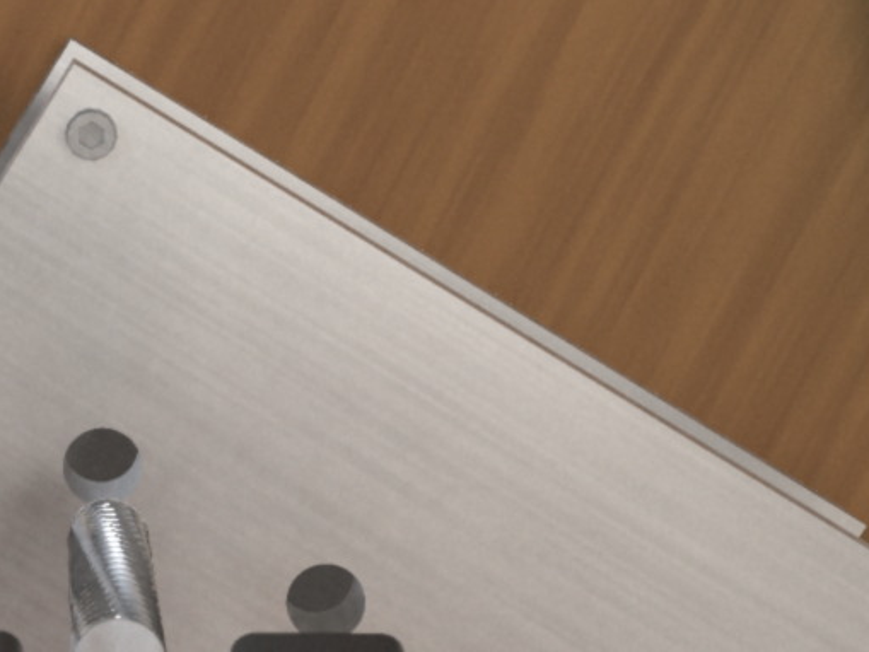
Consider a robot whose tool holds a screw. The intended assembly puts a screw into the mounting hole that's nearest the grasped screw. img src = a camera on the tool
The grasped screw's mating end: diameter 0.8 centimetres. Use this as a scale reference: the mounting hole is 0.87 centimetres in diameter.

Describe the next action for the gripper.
It's lined up and straight, so slide it straight in.
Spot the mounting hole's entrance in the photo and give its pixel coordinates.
(102, 466)
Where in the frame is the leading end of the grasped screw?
(108, 536)
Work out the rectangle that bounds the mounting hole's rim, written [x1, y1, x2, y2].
[63, 428, 142, 505]
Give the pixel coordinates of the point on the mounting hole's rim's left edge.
(63, 470)
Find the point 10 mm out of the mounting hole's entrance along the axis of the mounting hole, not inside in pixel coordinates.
(105, 498)
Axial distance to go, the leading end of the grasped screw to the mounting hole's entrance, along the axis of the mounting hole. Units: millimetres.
21.6 mm
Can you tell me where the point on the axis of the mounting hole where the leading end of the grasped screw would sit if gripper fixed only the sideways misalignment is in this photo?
(108, 539)
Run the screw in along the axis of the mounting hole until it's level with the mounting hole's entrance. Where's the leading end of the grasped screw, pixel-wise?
(102, 464)
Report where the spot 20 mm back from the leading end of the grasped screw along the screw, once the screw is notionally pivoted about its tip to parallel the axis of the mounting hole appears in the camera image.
(115, 622)
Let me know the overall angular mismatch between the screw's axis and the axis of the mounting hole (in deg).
0°
